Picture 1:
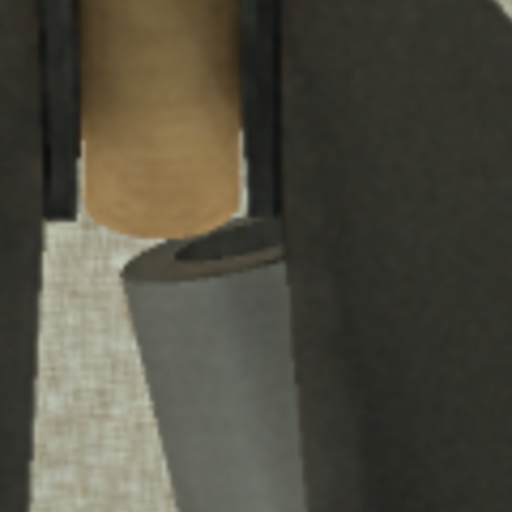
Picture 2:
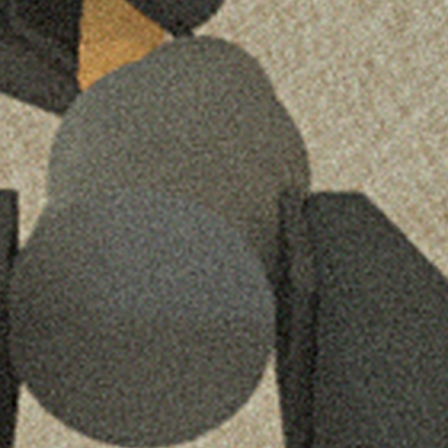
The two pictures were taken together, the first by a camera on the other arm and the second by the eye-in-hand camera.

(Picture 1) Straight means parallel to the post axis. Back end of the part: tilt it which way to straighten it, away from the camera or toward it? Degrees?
Away from the camera, 19.6°

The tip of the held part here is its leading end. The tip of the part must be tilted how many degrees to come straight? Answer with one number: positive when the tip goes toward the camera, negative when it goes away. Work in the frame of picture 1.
+19.6°

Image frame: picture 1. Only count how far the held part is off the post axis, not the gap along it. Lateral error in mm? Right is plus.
6.0 mm

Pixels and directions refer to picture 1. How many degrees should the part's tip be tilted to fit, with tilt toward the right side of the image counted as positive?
13.0°

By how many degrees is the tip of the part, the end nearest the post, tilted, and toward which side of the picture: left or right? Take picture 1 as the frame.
13.0° to the left

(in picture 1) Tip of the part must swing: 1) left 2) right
2

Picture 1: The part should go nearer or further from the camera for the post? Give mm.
Nearer, 7.1 mm.

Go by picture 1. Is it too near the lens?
No

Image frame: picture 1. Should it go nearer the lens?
Yes
